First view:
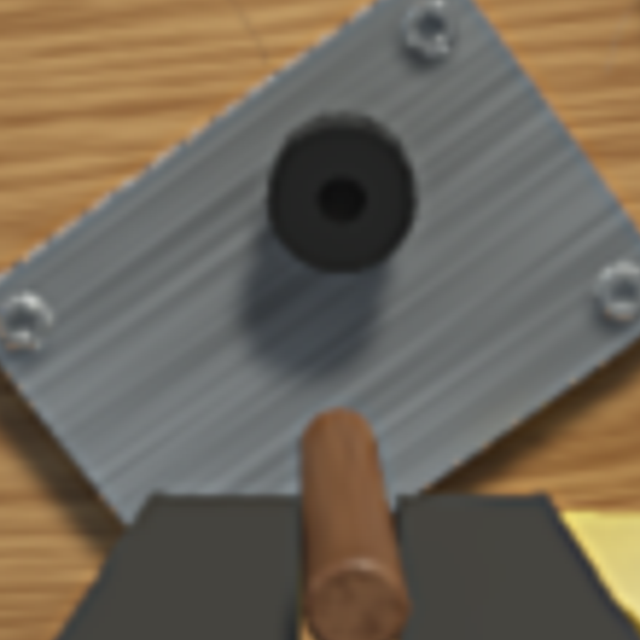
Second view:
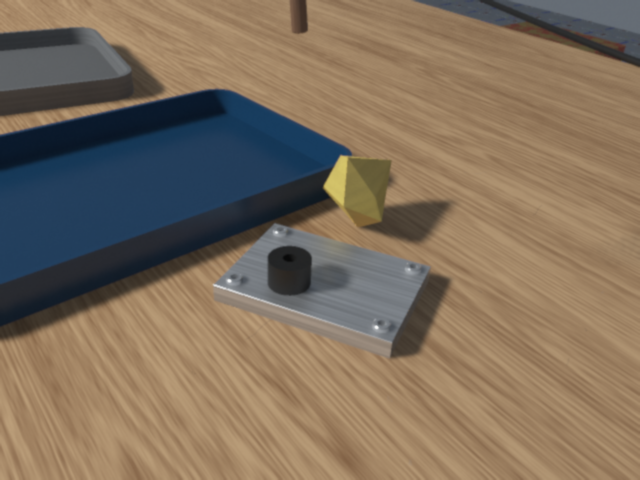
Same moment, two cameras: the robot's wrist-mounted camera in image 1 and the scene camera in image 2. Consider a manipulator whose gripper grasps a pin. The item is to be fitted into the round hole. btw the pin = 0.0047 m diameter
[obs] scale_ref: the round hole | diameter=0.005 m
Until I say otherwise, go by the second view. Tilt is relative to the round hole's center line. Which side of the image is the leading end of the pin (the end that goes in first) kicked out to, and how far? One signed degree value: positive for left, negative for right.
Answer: -5°

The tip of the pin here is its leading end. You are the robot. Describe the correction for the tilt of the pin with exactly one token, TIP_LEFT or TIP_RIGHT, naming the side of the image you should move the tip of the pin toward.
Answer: TIP_LEFT

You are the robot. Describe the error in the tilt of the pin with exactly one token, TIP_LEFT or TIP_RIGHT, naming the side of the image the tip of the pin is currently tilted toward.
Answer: TIP_RIGHT

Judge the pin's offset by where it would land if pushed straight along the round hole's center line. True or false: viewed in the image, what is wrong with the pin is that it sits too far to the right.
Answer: True

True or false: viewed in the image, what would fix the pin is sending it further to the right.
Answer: False
